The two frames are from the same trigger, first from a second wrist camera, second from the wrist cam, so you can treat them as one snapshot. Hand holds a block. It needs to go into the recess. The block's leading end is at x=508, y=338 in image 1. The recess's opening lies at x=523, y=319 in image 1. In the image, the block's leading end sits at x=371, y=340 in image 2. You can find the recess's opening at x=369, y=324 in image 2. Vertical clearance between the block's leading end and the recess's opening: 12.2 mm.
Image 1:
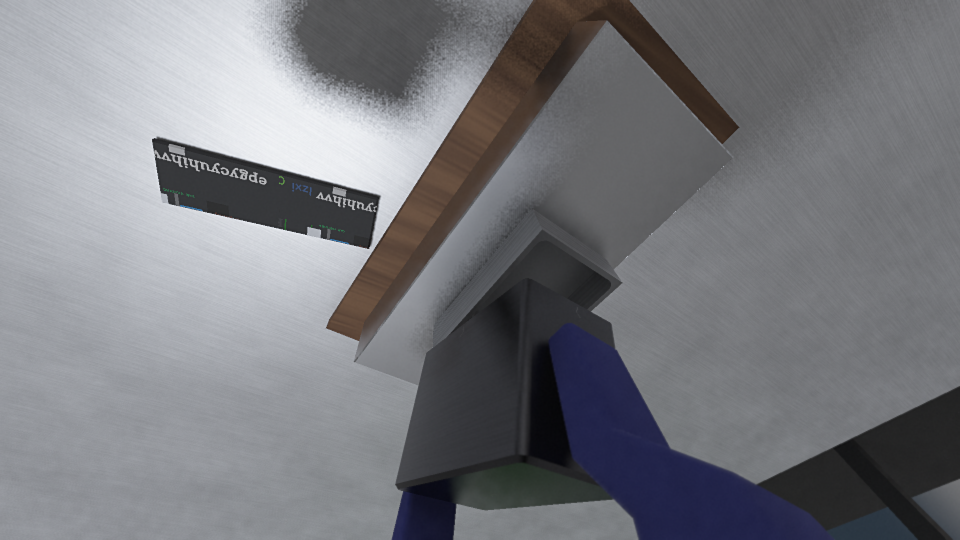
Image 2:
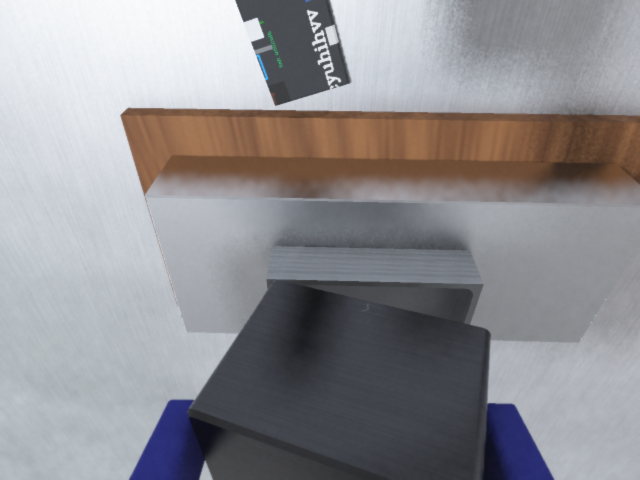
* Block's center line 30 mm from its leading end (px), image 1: x=500, y=448
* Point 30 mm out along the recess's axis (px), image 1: x=544, y=397
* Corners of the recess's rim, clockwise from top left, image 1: x=542, y=237, x=614, y=284, x=508, y=380, x=439, y=352
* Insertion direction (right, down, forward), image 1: [-0.09, -0.56, 0.82]
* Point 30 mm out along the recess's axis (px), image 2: x=377, y=423
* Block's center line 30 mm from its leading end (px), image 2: x=334, y=451
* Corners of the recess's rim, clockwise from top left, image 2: x=273, y=283, x=475, y=288, x=452, y=359, x=279, y=354
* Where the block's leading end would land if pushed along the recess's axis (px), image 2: x=368, y=305
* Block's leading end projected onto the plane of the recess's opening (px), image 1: x=502, y=311
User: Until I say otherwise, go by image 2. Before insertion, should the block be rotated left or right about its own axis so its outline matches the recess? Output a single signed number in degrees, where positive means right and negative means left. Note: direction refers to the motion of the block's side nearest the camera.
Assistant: 2.0
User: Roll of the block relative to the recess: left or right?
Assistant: Left
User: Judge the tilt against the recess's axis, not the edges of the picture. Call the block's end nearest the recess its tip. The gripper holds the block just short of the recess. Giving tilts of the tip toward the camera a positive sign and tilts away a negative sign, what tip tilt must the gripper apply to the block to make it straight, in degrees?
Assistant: +3.2°
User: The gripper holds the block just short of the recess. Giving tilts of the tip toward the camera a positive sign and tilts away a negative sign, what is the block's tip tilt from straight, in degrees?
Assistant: -3.2°
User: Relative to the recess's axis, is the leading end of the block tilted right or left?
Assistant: Right
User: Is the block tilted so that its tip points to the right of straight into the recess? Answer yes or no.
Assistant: yes
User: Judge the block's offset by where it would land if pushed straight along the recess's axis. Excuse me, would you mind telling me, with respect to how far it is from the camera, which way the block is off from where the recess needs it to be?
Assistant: Too near the camera
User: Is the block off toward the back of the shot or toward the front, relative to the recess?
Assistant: Toward the front
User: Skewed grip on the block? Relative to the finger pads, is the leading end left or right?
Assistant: Right
